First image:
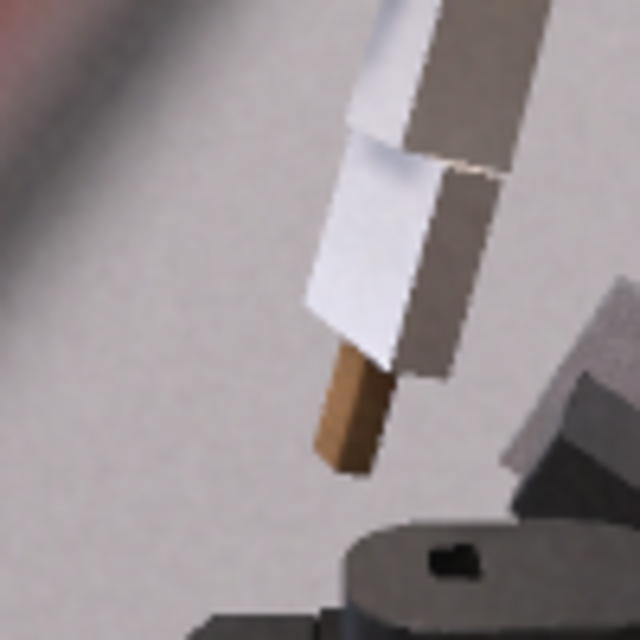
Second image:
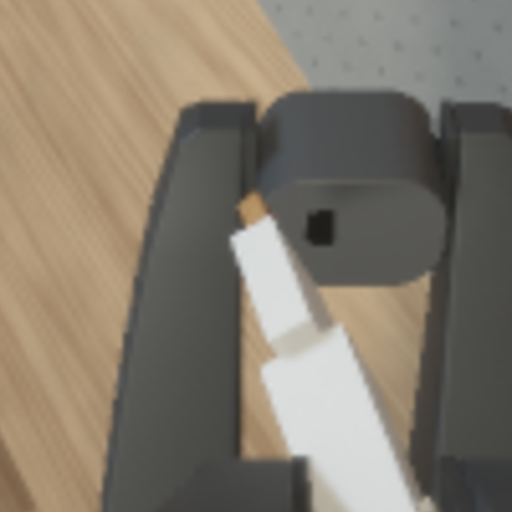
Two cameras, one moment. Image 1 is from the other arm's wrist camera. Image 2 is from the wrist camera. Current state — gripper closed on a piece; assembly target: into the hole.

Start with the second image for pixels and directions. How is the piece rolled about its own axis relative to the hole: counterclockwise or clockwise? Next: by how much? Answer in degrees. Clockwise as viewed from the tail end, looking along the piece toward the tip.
Hard to tell from this view: probably between 4.0° counterclockwise and 40.0° counterclockwise. I'd look again from closer, or from another side.

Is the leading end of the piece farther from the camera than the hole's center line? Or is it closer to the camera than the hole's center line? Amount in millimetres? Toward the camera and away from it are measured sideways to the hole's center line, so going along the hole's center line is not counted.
closer, 7.3 mm

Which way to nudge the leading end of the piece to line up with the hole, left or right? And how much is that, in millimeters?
right, 7.3 mm
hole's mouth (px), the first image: (454, 562)
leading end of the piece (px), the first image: (339, 461)
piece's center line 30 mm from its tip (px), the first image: (453, 45)
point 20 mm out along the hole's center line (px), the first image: (453, 257)
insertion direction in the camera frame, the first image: [0.00, 1.00, 0.02]
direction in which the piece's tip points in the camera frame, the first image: [-0.27, 0.96, -0.01]
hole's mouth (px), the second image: (320, 228)
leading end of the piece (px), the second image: (255, 210)
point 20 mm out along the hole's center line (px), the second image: (326, 370)
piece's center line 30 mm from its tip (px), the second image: (341, 433)
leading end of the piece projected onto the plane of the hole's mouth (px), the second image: (256, 182)
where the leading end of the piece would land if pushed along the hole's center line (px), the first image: (339, 524)

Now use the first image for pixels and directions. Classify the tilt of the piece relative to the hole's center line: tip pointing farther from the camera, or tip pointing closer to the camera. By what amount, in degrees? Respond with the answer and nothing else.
closer, 1.7°
